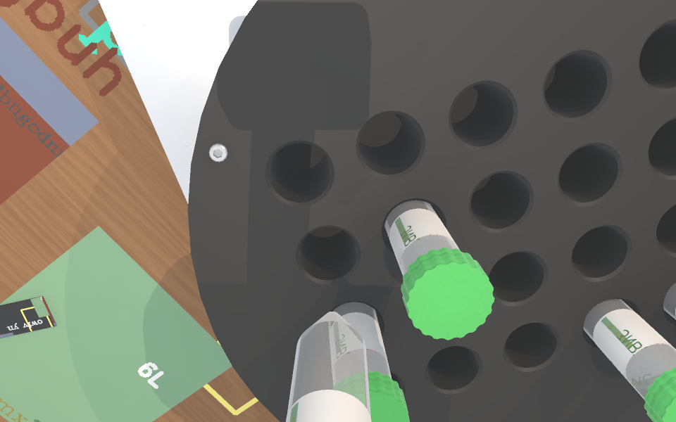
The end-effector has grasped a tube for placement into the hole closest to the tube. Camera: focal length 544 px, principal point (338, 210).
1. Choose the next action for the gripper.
Tilt the tube's rear end 4° right, pivoting on its tip. Move the tube 0.7 mm right and 4.0 mm toward the camera. Then push it straight in.
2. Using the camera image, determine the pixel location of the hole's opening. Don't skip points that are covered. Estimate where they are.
(328, 255)
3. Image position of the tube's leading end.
(332, 318)
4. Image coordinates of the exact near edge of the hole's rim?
(325, 228)
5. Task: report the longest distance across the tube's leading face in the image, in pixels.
16 px
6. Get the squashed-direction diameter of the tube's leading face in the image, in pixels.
14 px
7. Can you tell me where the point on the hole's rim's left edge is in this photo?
(299, 258)
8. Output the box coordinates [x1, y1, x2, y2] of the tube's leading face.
[324, 311, 340, 325]
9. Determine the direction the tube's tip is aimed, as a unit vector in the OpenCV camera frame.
[0.01, -0.34, 0.94]
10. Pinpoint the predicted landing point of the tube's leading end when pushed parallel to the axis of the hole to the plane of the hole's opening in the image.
(327, 266)
